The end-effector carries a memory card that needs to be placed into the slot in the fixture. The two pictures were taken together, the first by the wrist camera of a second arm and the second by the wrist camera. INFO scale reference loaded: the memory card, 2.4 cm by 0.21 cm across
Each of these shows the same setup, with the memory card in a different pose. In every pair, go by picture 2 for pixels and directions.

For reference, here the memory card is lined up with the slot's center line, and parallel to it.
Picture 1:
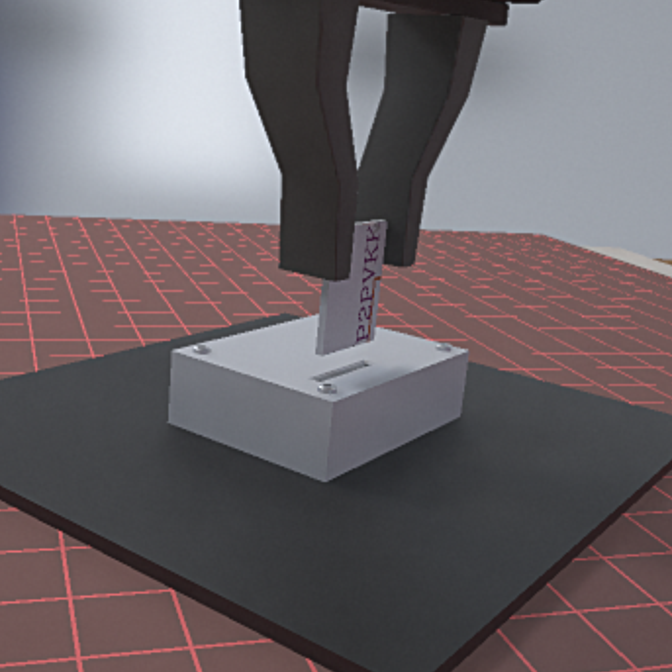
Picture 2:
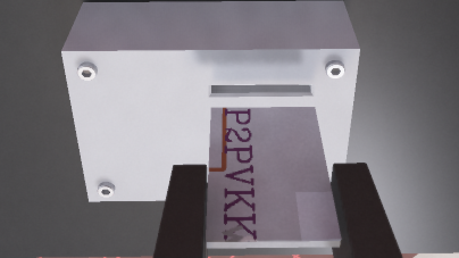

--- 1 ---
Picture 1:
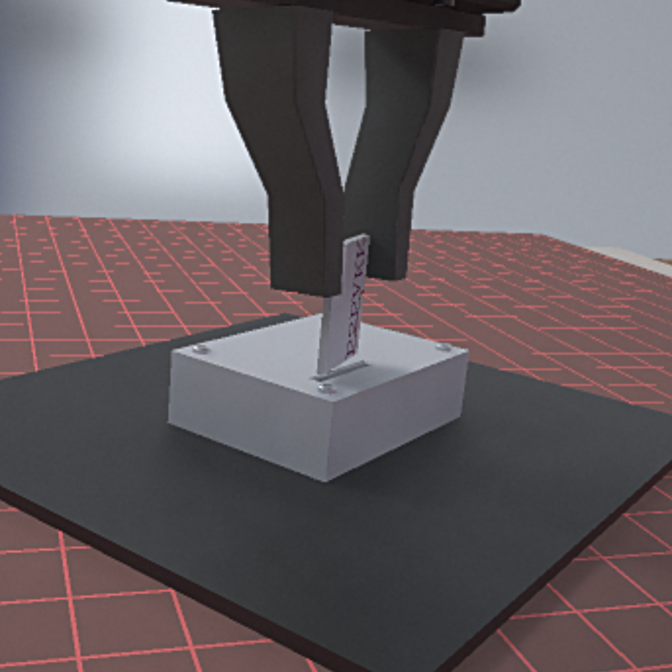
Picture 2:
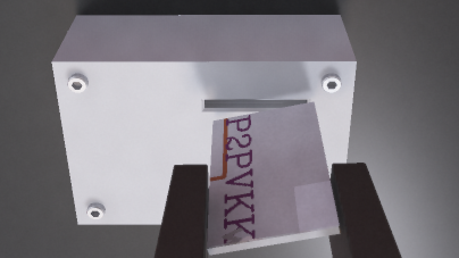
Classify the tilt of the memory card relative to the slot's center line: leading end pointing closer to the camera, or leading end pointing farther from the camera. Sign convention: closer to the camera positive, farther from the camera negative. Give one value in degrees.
0

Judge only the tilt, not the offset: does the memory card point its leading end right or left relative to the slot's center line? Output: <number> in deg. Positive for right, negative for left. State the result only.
0

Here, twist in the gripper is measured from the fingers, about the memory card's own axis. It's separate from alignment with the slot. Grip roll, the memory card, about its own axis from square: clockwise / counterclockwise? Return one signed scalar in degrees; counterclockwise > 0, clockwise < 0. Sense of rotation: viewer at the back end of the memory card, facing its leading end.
+13

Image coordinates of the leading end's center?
[264, 114]

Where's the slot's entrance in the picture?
[255, 105]

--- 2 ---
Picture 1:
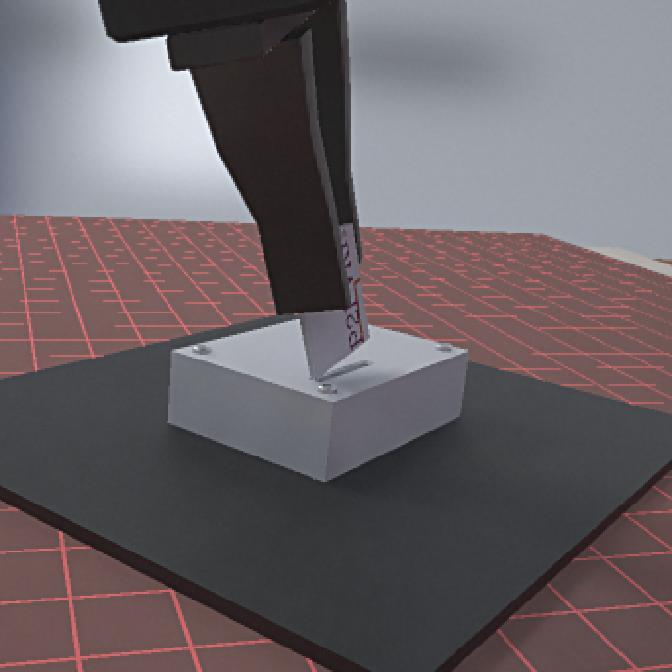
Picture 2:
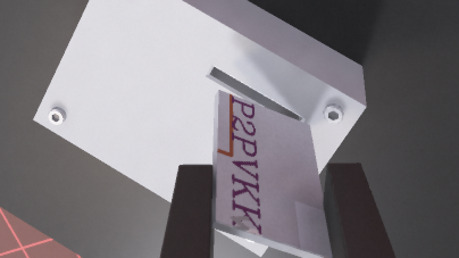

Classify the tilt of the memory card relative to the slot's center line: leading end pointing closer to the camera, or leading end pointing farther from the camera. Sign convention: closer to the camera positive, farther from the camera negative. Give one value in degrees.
+11

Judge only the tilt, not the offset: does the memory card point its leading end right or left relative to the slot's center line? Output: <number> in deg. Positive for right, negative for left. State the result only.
-14

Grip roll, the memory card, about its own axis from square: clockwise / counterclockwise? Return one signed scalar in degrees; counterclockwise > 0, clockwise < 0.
-28

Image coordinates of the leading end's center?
[263, 109]

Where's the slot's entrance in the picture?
[255, 97]

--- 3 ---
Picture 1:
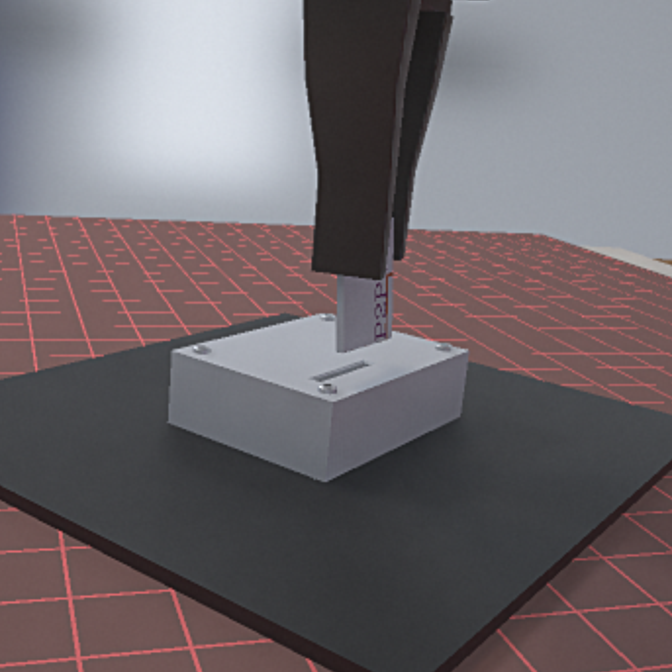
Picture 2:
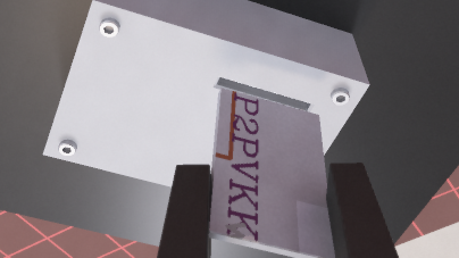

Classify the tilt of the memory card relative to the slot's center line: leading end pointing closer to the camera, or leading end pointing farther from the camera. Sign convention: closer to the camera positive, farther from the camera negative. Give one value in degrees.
+6

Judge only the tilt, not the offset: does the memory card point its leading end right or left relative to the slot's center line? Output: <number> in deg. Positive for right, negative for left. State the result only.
+4

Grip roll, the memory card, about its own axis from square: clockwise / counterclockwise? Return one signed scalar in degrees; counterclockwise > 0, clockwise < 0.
-20

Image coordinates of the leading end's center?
[269, 103]

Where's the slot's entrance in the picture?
[264, 96]

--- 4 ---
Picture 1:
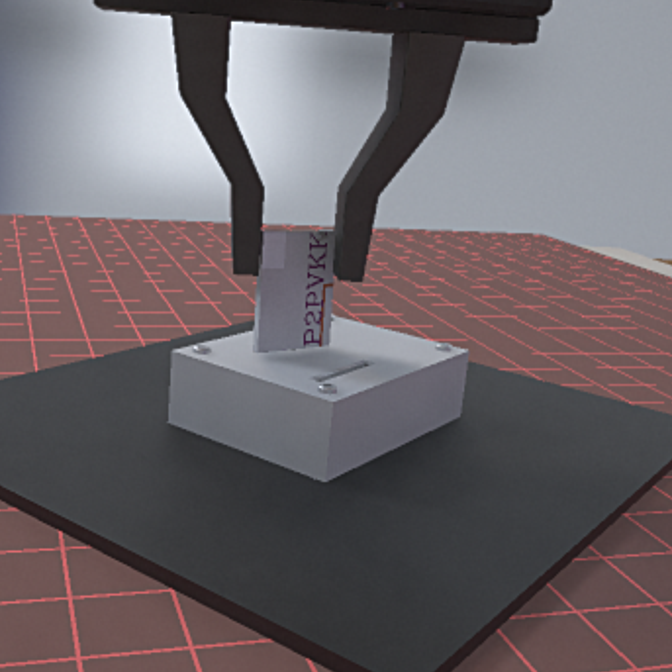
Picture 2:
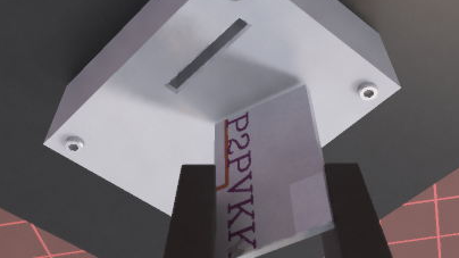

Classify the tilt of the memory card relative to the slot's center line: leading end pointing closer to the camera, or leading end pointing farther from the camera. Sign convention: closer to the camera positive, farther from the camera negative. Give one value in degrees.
+3

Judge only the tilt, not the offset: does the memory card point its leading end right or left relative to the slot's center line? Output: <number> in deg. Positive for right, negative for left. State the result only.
-1

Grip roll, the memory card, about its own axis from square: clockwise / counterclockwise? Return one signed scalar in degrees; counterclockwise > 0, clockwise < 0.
+31

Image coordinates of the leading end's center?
[261, 106]

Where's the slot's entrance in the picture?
[206, 56]
